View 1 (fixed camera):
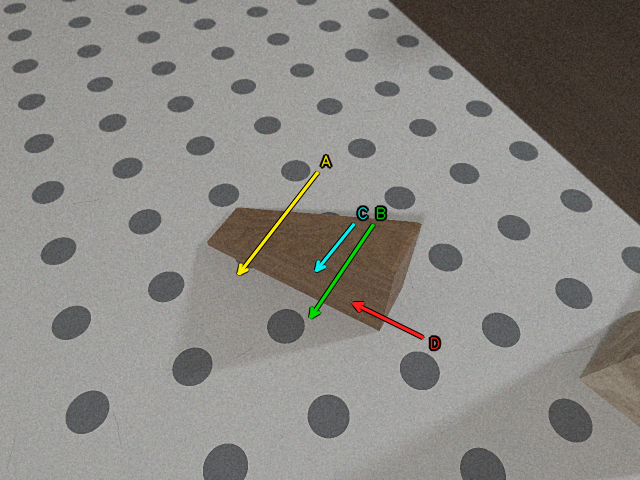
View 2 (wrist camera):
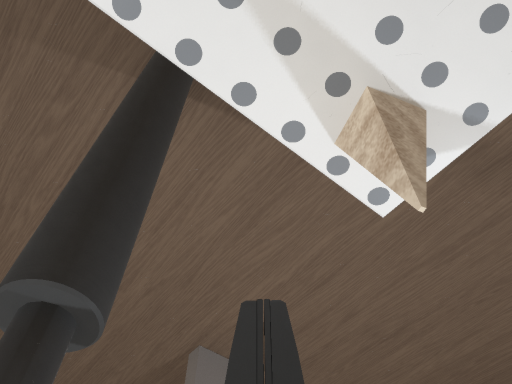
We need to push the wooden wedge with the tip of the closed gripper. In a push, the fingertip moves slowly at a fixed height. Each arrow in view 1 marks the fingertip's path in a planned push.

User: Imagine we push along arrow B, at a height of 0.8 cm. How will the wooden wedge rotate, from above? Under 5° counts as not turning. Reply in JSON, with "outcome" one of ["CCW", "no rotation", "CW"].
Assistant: {"outcome": "CW"}
